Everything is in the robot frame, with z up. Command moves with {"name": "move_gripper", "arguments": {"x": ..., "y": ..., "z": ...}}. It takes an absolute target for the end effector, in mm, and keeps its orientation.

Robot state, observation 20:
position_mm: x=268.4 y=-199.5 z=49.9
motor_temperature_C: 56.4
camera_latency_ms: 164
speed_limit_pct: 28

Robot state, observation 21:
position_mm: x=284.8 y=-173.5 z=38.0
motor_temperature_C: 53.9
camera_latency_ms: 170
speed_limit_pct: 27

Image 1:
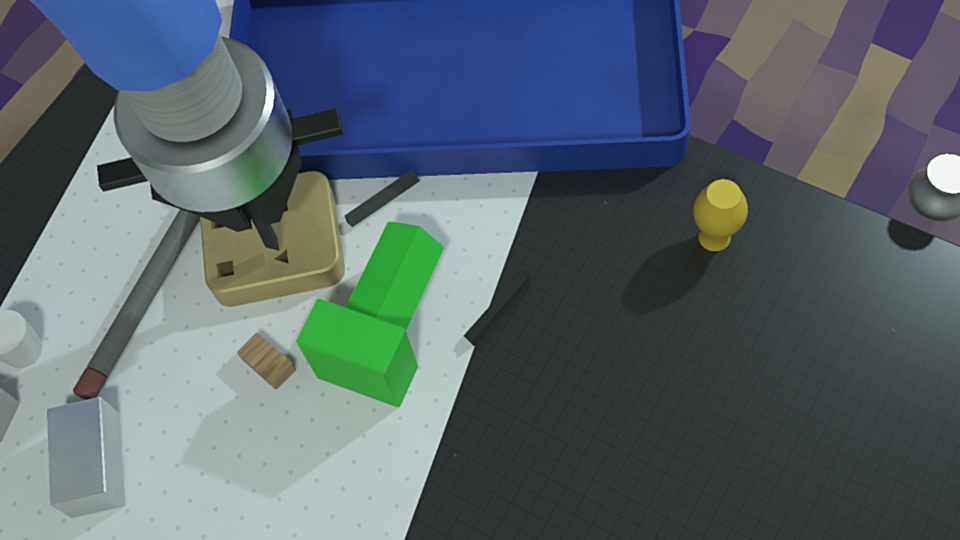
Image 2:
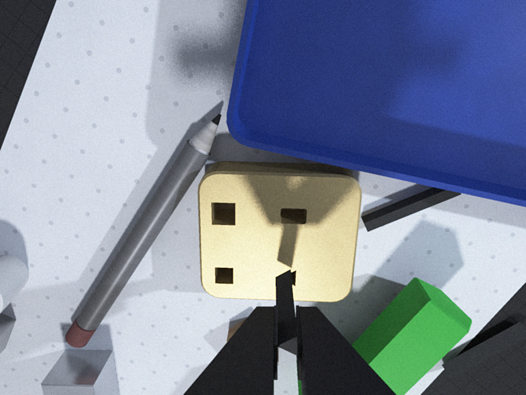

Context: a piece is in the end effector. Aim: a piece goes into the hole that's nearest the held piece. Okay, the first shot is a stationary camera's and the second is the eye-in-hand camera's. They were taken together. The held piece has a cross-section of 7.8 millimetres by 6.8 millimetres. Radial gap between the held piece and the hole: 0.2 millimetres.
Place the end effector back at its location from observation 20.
{"name": "move_gripper", "arguments": {"x": 268.4, "y": -199.5, "z": 49.9}}

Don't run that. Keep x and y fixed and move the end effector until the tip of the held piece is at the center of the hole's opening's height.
{"name": "move_gripper", "arguments": {"x": 284.8, "y": -173.5, "z": 31.7}}

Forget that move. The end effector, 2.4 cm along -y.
{"name": "move_gripper", "arguments": {"x": 284.8, "y": -197.5, "z": 38.0}}
